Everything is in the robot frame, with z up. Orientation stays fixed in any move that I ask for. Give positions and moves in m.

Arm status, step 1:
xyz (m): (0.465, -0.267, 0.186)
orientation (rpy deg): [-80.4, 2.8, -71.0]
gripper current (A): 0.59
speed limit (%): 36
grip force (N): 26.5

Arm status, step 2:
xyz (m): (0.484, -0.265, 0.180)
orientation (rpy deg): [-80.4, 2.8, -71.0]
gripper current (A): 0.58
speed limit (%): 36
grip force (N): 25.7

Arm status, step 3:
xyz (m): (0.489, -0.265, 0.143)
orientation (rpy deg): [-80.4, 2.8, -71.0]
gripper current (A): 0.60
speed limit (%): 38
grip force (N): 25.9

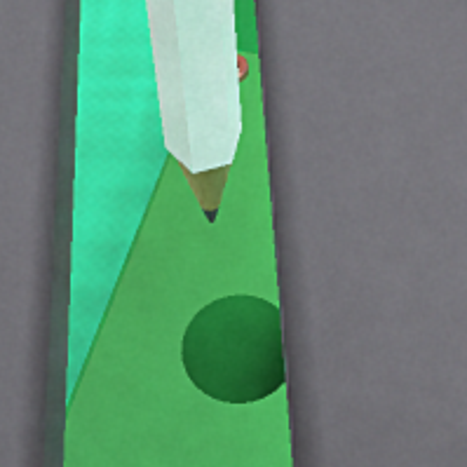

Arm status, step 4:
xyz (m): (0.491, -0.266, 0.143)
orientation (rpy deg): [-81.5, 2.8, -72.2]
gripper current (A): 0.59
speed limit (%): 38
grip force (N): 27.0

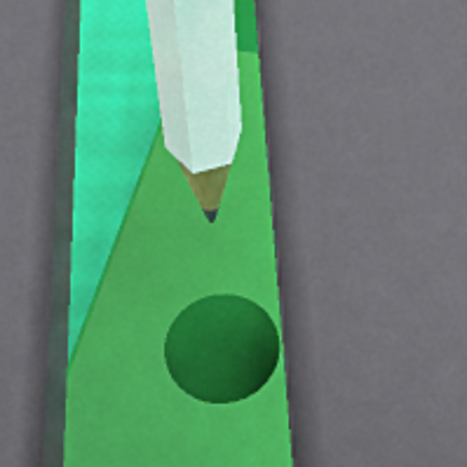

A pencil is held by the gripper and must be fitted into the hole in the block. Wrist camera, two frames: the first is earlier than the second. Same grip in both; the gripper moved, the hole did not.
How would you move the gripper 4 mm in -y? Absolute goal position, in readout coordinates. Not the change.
(0.491, -0.270, 0.143)
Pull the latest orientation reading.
[-81.5, 2.8, -72.2]
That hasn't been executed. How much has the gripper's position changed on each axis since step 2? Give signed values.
(0.007, -0.001, -0.037)
